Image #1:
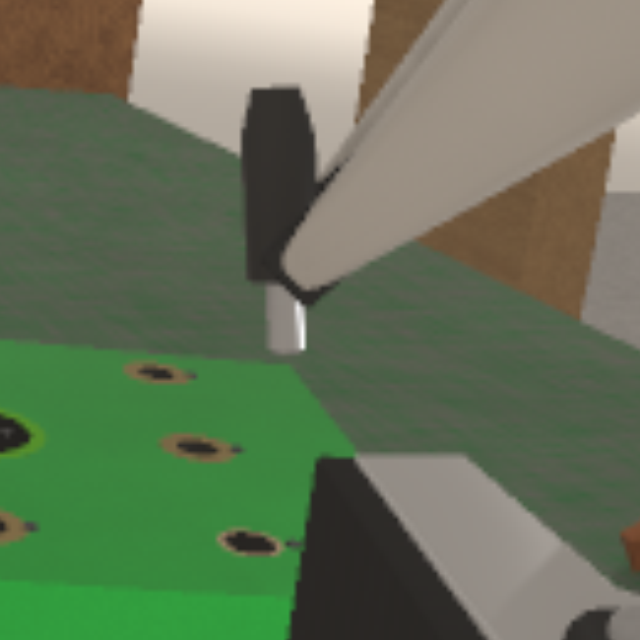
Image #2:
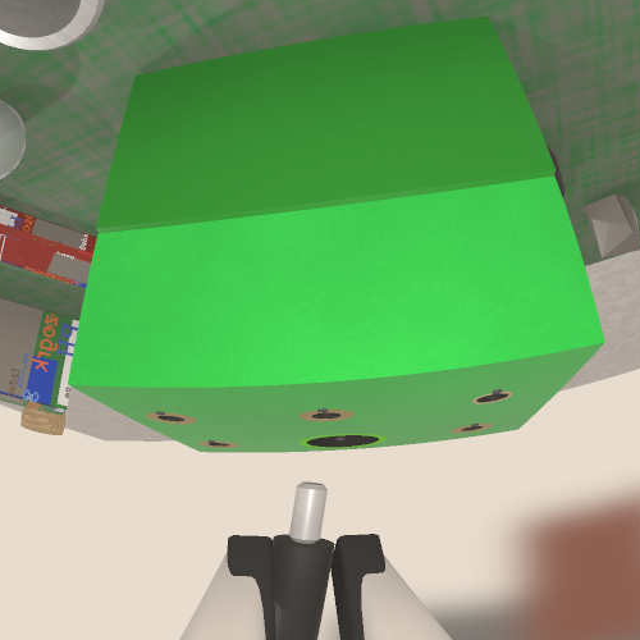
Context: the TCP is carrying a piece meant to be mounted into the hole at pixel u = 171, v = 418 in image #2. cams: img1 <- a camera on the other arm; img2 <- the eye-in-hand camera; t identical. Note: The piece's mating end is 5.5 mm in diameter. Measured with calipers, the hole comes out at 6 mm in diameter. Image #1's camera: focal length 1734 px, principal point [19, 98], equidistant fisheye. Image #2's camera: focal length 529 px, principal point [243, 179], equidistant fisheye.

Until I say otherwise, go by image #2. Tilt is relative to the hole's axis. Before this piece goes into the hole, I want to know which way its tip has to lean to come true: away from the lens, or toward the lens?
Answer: Away from the lens
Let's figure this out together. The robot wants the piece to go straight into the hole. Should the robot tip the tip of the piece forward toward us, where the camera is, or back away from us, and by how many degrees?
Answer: Back away from us, 12 degrees.
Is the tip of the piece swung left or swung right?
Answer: It's swung right.
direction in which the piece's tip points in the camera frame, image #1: [0.06, 1.00, 0.02]
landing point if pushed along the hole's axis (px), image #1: [269, 450]
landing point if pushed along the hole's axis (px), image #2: [312, 403]
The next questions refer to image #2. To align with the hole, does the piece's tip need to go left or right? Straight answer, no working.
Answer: left
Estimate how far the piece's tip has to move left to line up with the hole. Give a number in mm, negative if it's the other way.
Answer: 28
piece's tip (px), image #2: [312, 483]
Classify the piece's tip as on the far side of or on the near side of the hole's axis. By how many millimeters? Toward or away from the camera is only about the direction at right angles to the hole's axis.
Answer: near side, 20 mm
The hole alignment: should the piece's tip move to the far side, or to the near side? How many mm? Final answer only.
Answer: far side, 20 mm
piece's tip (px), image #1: [287, 353]
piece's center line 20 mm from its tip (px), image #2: [296, 586]
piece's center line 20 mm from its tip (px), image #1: [281, 215]
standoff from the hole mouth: 15 mm
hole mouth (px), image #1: [156, 373]
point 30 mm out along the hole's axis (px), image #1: [184, 194]
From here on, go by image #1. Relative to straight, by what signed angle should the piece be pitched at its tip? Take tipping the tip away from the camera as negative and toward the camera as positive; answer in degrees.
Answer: -6°
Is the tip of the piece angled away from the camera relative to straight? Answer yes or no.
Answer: no
